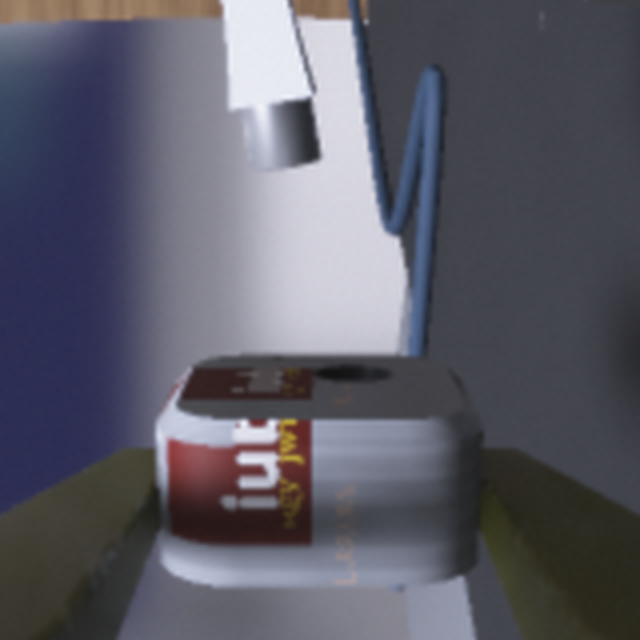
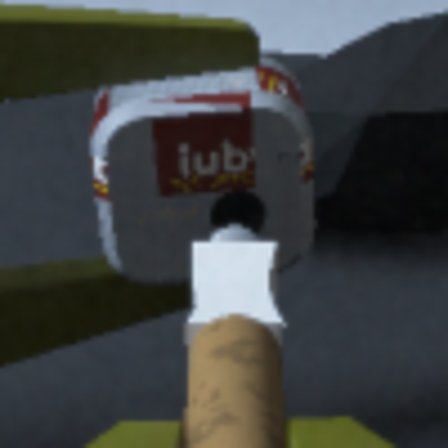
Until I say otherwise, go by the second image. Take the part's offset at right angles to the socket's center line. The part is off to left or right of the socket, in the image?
Left

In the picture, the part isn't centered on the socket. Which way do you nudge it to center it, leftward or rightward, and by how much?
Rightward, 1 mm

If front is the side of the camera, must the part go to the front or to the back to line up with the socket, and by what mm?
To the back, 7 mm.

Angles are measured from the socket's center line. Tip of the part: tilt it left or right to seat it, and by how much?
Left by 3°

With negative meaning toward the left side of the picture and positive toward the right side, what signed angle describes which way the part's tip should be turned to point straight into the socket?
-3°

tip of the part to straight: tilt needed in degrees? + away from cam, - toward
-9°

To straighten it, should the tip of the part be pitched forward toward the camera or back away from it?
The tip should be pitched forward toward the camera.

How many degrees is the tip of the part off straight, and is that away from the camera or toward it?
9°, away from the camera
